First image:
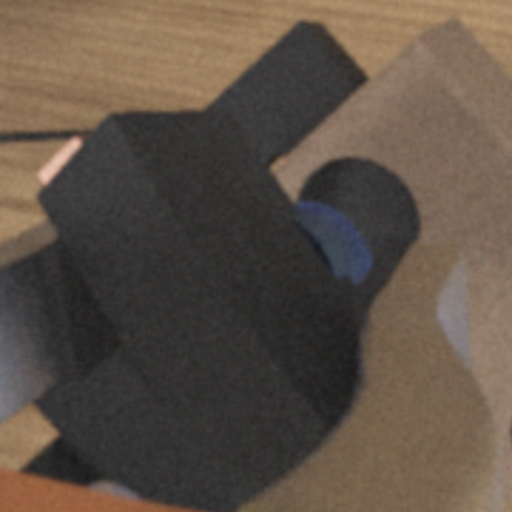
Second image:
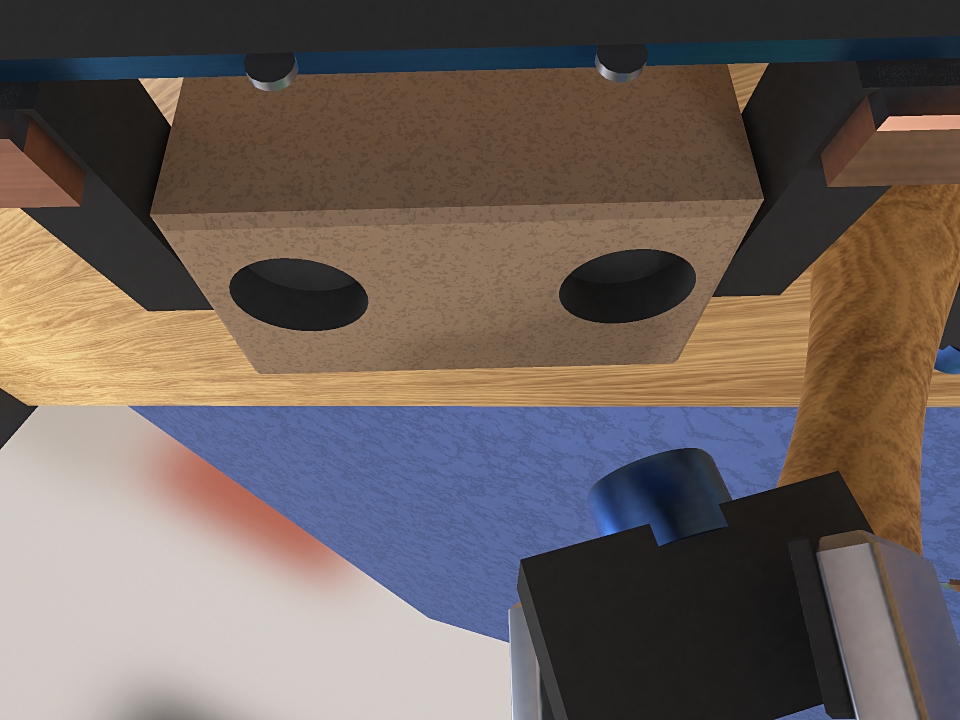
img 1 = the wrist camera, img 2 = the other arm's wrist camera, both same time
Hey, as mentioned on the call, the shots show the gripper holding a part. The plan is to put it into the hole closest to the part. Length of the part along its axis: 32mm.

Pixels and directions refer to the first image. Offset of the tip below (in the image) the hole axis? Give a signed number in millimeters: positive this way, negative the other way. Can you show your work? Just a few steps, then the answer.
Tip at (315, 269), hole at (356, 219)
Gap along the axis ≈ 29.9 mm
Pushed straight in, it lands at (370, 209)
Its miss has a component of 11.2 px up in the image
Scale that way ≈ 5.81 px/mm
Offset = 11.2 / 5.81 = 1.9 mm
Final answer: -1.9

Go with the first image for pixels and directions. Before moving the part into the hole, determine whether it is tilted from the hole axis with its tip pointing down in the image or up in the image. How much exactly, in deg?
down, 8 degrees

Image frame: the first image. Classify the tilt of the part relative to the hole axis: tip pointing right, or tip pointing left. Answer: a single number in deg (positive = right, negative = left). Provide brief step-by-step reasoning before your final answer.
Tip at (315, 269)
30 mm back along its center line: (184, 312)
If it were straight, that would be at (234, 357)
The difference has a component of 49.9 px left
At about 8.34 px/mm, that's 49.9 / 8.34 = 6.0 mm
Its tail end leans asin(6.0 / 30) = 12° that way, so its tip points right
Final answer: 12
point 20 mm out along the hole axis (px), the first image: (321, 258)
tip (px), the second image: (647, 476)
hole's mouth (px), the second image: (626, 289)
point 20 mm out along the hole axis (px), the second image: (643, 404)
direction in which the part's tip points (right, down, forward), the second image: [-0.26, -0.83, 0.49]
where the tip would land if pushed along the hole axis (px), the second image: (622, 299)
